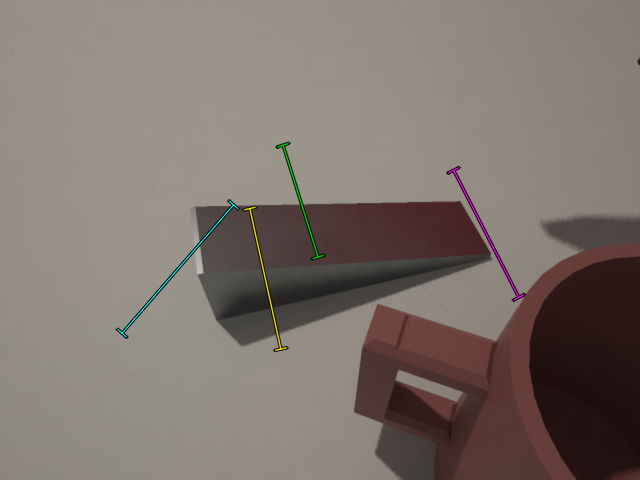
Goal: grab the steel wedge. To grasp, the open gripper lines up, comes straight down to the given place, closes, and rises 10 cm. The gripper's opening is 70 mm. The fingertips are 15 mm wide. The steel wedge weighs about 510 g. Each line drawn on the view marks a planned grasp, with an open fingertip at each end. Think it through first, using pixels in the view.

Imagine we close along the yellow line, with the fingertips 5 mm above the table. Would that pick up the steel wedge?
Open fingertips: (249, 208) and (280, 349)
Way in: clear.
The fingers overlap it by 24 mm from their tips.
Width at the pads: 30 mm
Once gripped, the pads press on it head-on.
Weight: about 510 g
Center of mass: (310, 250), 20 mm horizontally from the middle of where it's gripped
The pads can hold that.
Answer: Yes
